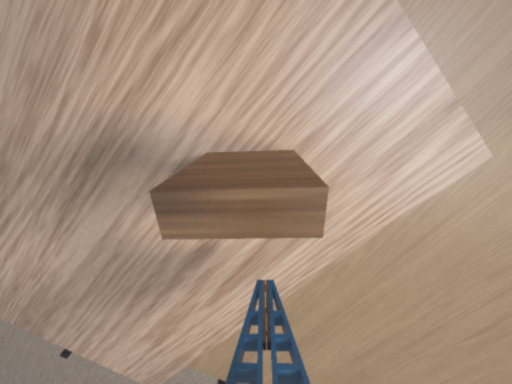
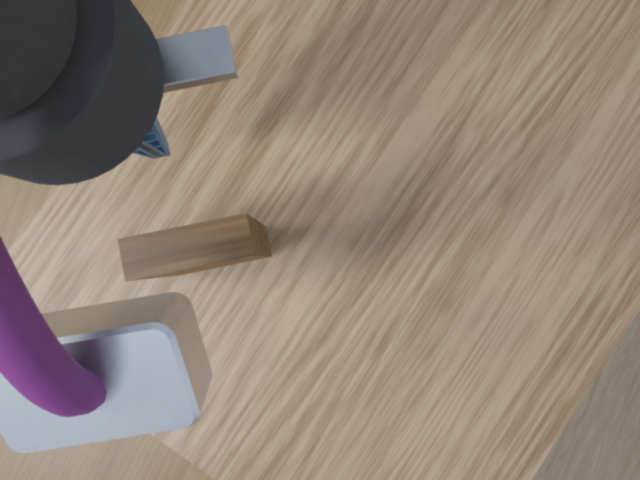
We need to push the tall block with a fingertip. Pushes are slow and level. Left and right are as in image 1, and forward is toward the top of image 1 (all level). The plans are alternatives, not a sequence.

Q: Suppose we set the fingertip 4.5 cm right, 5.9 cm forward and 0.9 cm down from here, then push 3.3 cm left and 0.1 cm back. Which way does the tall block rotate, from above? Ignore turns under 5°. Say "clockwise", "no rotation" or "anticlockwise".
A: no rotation

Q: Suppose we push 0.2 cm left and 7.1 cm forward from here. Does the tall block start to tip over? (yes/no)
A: yes

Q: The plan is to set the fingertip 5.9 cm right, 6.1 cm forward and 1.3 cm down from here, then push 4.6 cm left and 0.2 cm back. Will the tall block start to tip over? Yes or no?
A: No

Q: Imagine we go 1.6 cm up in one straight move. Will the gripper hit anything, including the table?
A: No.

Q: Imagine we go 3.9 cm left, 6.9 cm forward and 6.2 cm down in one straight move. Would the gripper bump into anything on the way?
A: Yes

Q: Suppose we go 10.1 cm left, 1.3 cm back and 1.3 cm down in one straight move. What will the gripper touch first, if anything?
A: Nothing

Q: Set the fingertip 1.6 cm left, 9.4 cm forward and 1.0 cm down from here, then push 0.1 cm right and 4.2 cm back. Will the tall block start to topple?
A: Yes.

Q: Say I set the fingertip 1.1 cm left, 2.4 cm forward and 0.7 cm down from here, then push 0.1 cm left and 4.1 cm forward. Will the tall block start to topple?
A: Yes.

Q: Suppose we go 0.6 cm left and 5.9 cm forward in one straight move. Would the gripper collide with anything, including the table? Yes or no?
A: Yes
